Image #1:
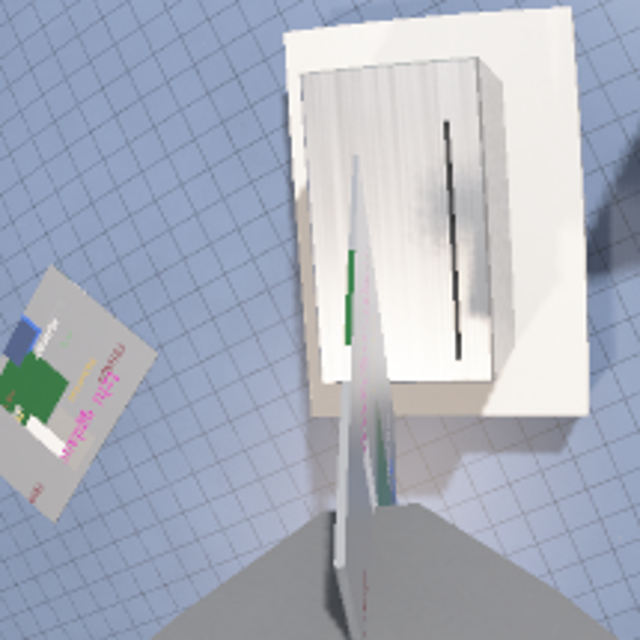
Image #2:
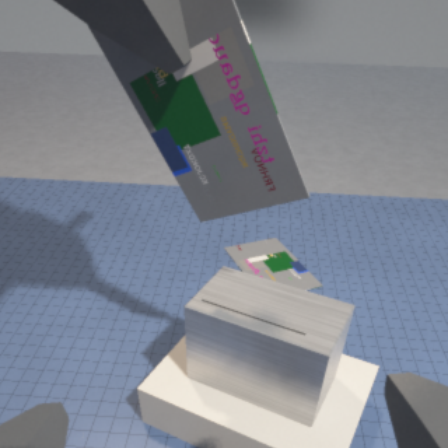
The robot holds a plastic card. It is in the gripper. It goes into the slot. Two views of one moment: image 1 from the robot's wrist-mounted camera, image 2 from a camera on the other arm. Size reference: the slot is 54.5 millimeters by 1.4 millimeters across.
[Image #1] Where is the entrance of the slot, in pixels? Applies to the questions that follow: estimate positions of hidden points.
[453, 241]
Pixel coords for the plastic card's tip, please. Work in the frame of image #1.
[375, 296]
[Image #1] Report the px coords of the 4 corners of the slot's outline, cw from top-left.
[443, 125], [449, 124], [461, 357], [455, 357]
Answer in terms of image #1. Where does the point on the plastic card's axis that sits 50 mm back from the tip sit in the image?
[376, 497]
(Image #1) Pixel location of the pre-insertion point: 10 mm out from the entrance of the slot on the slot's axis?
[445, 244]
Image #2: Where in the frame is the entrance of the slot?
[251, 316]
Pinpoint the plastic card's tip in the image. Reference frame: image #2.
[250, 210]
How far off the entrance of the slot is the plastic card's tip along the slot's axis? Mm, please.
48.9 mm
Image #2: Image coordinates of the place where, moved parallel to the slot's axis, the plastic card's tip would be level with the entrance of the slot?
[244, 305]
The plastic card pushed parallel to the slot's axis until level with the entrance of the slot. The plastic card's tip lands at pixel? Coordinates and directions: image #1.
[427, 271]
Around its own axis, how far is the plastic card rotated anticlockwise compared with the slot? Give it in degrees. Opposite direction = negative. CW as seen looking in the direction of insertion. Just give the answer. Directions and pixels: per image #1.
0
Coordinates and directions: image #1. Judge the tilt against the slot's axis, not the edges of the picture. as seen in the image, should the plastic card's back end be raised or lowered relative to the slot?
it should be raised.
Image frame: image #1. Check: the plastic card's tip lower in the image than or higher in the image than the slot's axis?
Lower
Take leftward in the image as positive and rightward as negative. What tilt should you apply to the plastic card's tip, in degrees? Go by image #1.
-13°
